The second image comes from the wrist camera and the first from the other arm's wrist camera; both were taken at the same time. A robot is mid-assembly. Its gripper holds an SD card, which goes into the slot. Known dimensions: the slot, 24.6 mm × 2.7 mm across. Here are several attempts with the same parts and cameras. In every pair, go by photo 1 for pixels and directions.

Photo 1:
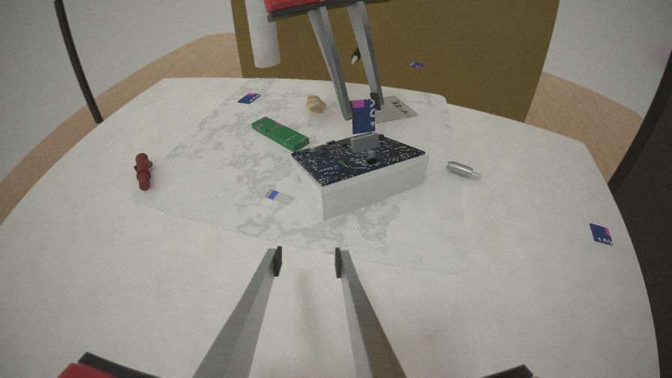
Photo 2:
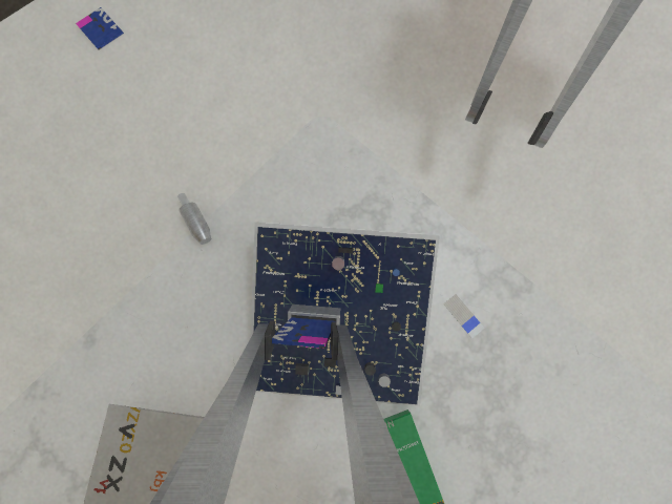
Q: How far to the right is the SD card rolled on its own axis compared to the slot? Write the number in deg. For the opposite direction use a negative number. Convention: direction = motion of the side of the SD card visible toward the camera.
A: 2

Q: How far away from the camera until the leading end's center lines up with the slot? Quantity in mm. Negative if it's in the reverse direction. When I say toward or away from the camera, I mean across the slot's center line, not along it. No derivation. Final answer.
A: 0.0

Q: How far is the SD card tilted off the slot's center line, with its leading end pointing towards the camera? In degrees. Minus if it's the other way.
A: 1

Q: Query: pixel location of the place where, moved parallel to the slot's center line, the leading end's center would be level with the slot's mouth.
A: (364, 135)

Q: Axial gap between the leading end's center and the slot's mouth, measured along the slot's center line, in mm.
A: 3.1 mm

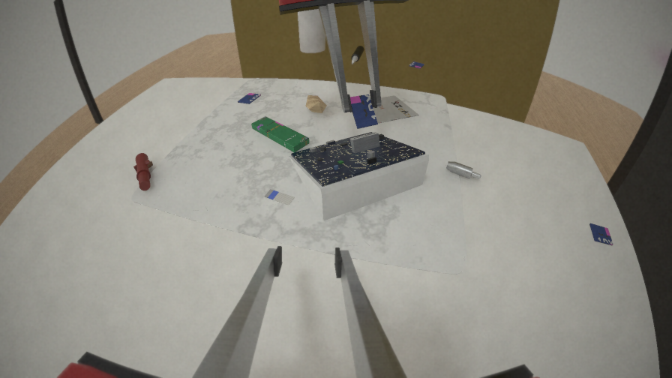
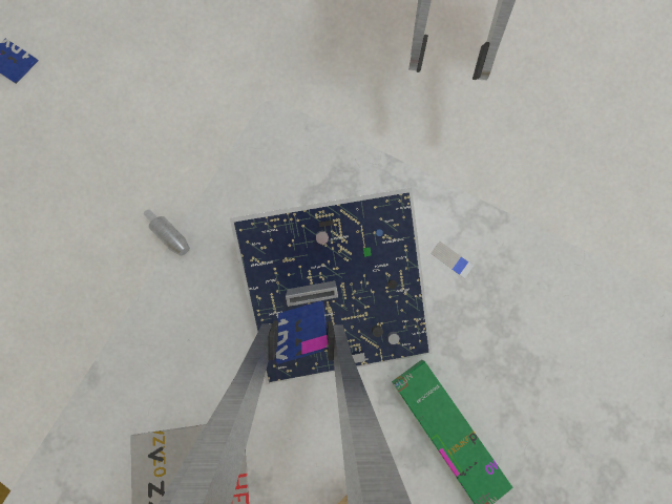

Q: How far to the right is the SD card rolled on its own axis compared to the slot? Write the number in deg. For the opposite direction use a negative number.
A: 8

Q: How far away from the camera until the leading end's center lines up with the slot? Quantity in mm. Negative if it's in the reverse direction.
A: -5.2

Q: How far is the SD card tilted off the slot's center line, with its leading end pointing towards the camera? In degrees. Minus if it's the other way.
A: 19

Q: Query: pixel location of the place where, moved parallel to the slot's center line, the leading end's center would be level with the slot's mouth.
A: (368, 133)

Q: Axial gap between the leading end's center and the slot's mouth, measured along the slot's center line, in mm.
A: 7.3 mm

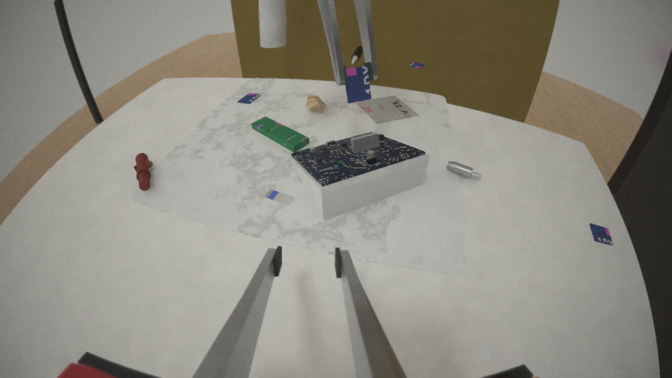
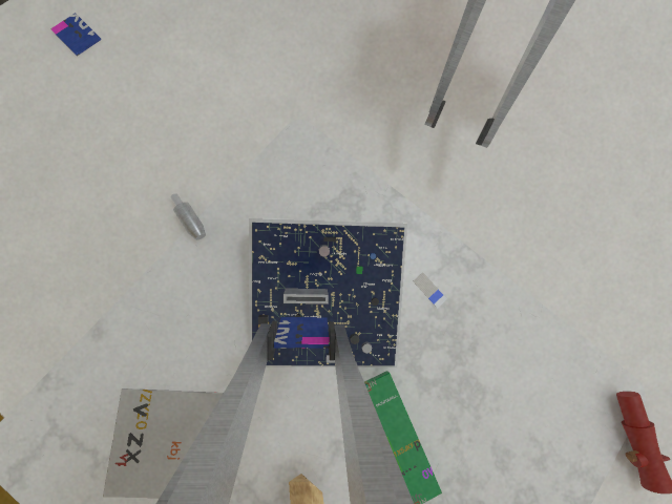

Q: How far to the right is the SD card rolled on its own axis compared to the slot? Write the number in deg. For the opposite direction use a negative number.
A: 0

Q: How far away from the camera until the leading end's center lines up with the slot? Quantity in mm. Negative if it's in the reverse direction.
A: 0.0

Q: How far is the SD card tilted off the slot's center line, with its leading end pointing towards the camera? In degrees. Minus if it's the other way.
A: 0

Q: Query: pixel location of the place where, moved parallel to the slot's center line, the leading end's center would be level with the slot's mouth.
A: (364, 135)

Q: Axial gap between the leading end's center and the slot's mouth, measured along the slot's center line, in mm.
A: 34.1 mm

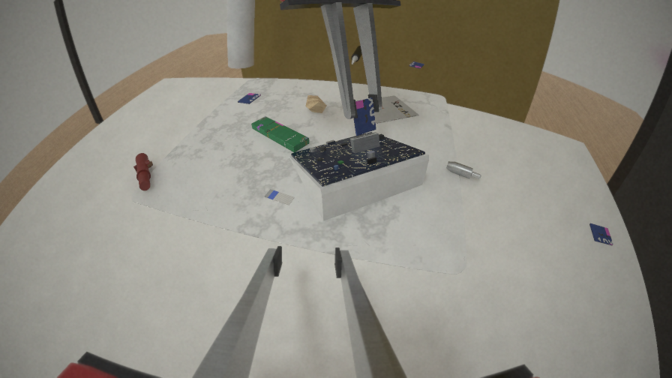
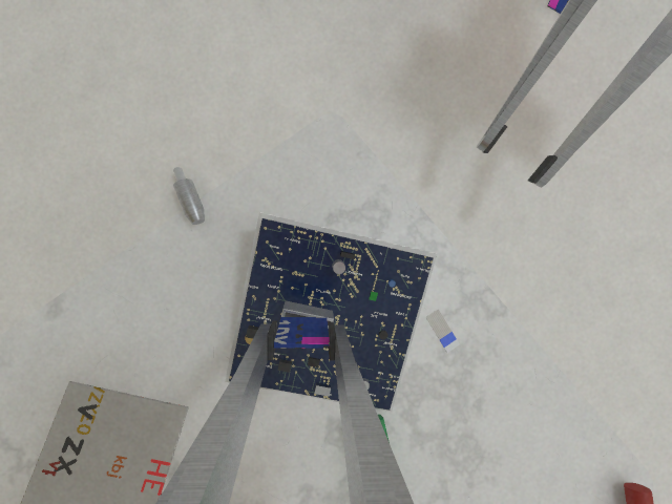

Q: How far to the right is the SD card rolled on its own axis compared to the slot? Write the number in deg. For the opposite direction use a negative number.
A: 11

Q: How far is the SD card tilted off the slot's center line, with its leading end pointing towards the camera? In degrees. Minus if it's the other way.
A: 0

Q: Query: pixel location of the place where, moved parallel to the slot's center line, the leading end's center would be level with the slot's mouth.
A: (366, 135)

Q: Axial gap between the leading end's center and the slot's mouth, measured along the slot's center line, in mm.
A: 2.8 mm

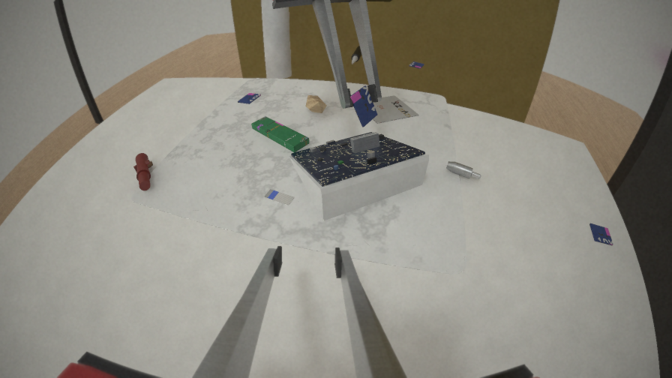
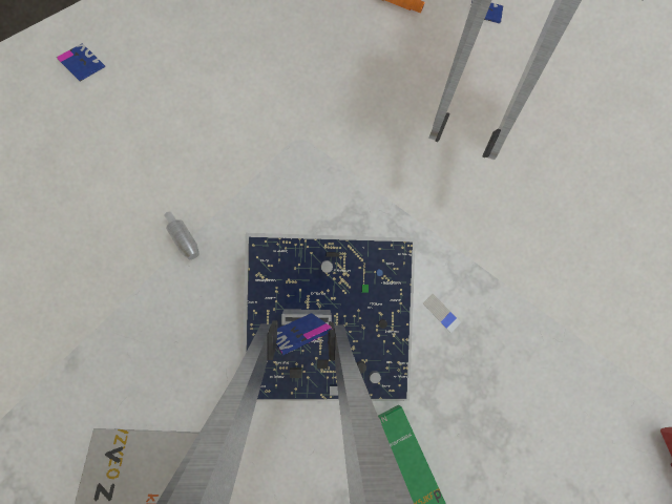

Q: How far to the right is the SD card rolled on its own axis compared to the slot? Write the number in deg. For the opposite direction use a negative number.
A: 22

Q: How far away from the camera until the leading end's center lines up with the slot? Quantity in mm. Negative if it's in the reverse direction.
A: -2.6

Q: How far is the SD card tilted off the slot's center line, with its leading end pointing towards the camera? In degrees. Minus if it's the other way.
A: -9

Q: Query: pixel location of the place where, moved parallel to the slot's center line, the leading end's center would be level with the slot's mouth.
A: (371, 134)

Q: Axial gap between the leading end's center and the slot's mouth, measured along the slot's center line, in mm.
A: 13.4 mm
